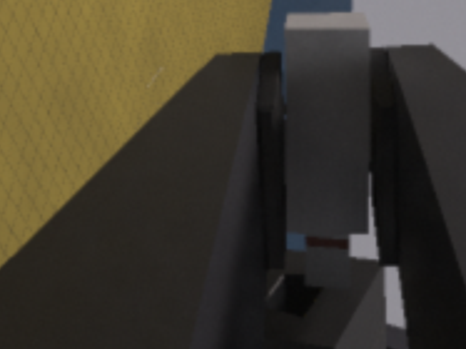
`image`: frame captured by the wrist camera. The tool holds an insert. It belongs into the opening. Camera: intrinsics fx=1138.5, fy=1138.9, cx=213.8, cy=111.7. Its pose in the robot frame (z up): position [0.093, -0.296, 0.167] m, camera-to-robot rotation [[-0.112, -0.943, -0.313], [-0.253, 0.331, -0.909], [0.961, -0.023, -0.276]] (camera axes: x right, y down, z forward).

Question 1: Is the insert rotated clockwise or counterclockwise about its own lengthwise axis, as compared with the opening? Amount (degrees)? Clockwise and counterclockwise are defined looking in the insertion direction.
counterclockwise, 18 degrees
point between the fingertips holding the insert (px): (326, 122)
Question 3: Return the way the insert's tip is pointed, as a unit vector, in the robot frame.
[-0.99, 0.14, -0.06]
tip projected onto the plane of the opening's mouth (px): (327, 288)
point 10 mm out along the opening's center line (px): (290, 212)
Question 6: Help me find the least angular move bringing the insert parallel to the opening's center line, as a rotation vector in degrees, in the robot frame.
[0, 1, 8]
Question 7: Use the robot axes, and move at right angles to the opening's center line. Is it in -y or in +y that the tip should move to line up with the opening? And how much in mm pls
+y, 1.5 mm
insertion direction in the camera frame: [0.07, 0.94, 0.32]
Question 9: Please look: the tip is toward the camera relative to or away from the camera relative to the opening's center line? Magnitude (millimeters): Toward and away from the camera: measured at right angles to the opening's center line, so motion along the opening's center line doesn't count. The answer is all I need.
away, 0.8 mm
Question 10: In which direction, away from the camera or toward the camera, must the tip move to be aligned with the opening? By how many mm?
toward, 0.8 mm
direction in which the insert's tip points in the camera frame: [0.02, 0.98, 0.19]
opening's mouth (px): (295, 292)
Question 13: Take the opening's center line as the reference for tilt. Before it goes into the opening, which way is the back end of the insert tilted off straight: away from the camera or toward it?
The back end is tilted 8° away from the camera.
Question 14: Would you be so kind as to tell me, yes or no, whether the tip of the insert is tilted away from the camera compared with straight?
No
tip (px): (326, 275)
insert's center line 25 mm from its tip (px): (326, 58)
